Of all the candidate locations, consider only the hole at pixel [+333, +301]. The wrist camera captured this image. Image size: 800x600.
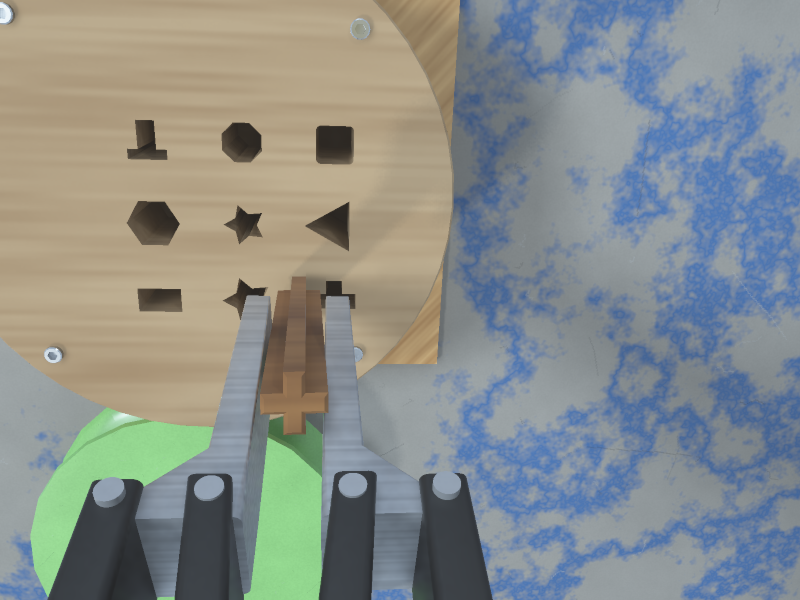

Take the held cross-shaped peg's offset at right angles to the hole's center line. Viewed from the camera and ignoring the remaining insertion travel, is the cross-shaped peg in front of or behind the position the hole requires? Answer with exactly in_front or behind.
in_front

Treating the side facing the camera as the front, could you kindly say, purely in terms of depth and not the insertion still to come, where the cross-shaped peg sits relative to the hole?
In front of it

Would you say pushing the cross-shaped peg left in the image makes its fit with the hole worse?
Yes

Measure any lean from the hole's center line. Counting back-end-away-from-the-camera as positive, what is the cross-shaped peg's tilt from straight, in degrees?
-6 degrees

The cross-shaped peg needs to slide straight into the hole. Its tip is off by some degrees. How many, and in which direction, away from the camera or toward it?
6 degrees, away from the camera.

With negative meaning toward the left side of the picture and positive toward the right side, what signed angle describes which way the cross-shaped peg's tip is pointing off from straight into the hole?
-2°
